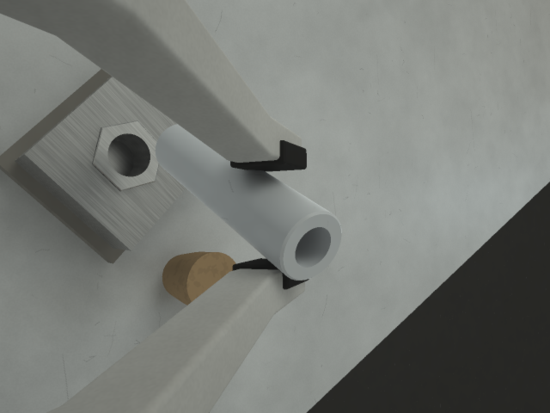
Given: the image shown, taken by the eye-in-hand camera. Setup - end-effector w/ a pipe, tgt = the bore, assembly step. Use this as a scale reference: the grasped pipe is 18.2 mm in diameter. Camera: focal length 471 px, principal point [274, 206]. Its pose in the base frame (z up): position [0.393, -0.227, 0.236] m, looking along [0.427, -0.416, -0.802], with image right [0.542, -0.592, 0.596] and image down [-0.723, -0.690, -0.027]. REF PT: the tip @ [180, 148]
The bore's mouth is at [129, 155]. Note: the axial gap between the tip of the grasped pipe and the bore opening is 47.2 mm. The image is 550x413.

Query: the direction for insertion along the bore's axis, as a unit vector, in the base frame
[0.00, 0.00, -1.00]
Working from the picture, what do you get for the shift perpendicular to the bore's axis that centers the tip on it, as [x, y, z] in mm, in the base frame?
[1.3, 3.1, 0.0]
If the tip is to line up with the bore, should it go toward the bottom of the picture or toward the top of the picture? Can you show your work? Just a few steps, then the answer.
Tip at [180, 148], bore at [129, 155]
Gap along the axis ≈ 47.2 mm
Pushed straight in, it lands at [132, 162]
Its miss has a component of 7.8 px toward the bottom of the picture
Scale that way ≈ 2.35 px/mm
Offset = 7.8 / 2.35 = 3.3 mm
Answer: Up
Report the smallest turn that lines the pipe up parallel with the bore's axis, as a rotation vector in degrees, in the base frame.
[-17, 18, 0]
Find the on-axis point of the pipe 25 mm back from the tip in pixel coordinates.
[212, 172]
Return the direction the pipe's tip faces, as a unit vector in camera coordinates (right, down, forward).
[-0.55, -0.39, 0.74]
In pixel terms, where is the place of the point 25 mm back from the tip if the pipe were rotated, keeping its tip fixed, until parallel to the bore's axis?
[214, 138]
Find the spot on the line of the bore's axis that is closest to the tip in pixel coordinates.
[176, 139]
